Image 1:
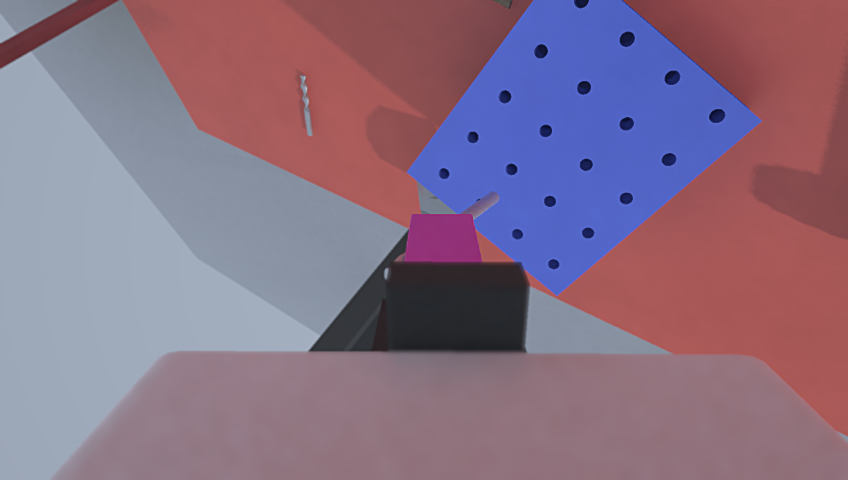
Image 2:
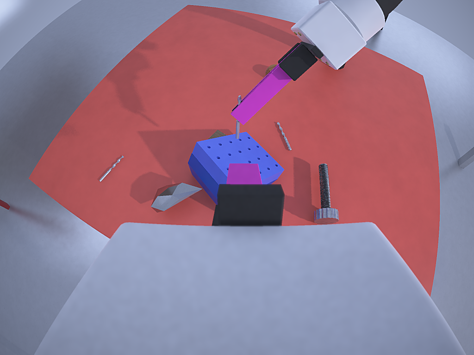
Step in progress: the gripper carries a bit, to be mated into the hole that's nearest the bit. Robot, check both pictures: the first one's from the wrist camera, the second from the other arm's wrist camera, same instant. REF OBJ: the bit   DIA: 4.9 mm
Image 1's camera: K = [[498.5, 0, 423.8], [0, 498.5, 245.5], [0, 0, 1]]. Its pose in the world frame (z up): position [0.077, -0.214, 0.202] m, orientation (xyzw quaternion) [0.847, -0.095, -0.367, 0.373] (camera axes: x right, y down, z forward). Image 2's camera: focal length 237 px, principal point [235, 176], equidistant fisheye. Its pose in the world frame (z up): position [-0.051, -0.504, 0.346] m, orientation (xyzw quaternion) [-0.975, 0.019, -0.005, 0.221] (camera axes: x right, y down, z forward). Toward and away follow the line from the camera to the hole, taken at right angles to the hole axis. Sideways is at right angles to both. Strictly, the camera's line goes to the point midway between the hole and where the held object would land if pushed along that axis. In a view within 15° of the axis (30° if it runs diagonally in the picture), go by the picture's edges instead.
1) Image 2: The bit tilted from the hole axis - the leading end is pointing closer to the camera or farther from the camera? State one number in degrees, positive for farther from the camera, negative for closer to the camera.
8
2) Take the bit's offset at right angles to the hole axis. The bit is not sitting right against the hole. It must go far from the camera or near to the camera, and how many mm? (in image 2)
Far from the camera, by 1.7 mm.
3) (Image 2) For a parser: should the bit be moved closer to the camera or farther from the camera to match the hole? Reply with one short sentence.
It should be moved farther from the camera.
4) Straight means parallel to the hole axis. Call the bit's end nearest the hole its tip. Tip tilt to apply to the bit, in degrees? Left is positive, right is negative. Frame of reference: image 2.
+20°
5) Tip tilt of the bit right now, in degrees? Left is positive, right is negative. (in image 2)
-20°
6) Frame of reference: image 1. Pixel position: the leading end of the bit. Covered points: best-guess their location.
[494, 196]
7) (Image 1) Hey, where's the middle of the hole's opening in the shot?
[511, 169]
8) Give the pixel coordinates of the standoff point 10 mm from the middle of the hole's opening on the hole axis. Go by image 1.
[507, 176]
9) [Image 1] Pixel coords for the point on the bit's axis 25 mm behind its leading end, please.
[457, 223]
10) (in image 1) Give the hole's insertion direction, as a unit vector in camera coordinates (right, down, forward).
[0.31, -0.43, 0.85]
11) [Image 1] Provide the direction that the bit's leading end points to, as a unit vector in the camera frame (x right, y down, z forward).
[0.62, -0.45, 0.64]
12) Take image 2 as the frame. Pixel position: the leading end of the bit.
[237, 138]
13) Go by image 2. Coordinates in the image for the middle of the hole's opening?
[229, 154]
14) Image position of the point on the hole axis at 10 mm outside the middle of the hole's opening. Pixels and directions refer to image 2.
[232, 149]
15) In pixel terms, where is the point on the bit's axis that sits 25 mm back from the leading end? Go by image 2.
[238, 122]
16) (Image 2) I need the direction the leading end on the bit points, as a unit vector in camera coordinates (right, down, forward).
[-0.04, 0.70, 0.72]
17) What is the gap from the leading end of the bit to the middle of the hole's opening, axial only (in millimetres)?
30.8
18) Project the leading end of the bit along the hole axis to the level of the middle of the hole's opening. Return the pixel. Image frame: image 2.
[228, 154]
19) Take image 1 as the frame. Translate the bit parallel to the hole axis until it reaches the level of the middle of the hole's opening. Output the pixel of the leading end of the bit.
[507, 172]
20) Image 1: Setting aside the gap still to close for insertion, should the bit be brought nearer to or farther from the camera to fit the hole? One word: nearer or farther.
nearer
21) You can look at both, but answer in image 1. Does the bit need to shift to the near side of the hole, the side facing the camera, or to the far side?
near
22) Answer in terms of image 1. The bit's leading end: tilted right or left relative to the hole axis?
Right
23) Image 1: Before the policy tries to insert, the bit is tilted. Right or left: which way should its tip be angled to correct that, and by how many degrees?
Left, 16 degrees
